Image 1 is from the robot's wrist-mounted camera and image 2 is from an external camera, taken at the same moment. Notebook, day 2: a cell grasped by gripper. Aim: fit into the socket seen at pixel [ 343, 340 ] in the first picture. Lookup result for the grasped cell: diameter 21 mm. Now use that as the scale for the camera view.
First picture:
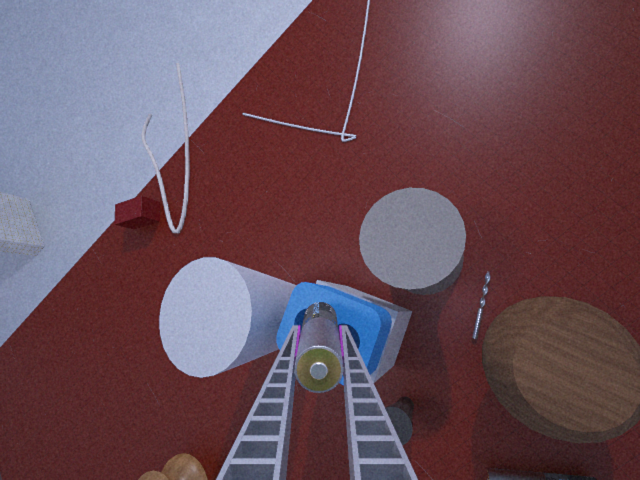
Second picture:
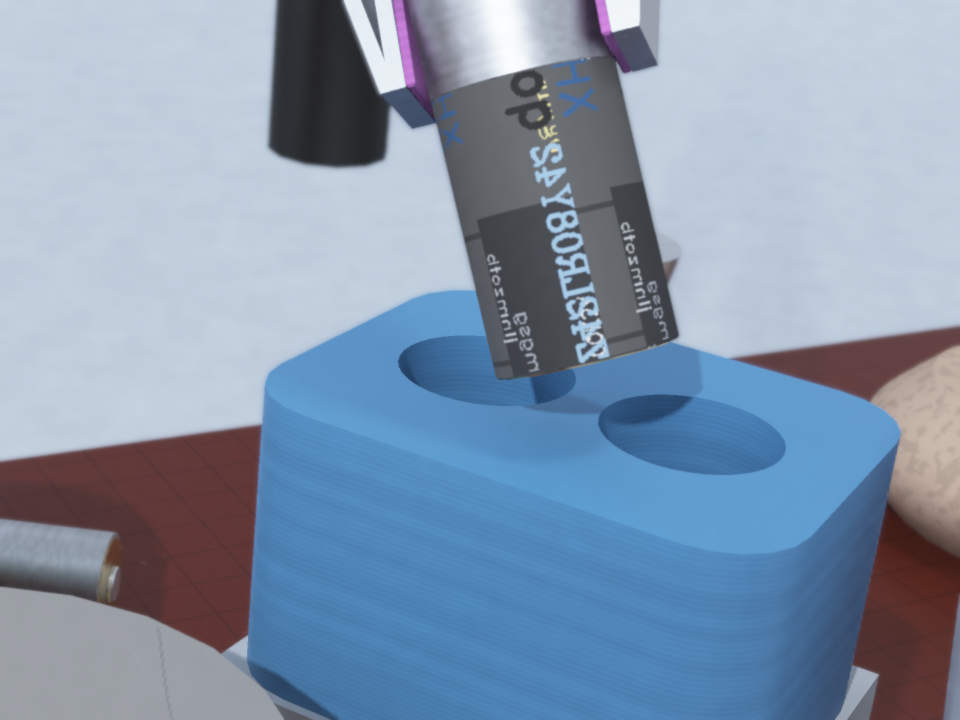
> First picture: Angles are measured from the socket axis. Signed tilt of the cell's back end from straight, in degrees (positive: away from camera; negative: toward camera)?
-19°

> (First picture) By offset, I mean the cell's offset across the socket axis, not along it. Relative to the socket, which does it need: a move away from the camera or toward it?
toward

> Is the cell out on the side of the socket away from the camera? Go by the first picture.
Yes

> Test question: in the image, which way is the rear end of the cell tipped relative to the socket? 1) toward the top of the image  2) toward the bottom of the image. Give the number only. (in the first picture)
2

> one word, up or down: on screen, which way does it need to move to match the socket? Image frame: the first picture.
down

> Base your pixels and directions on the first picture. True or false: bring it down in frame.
True
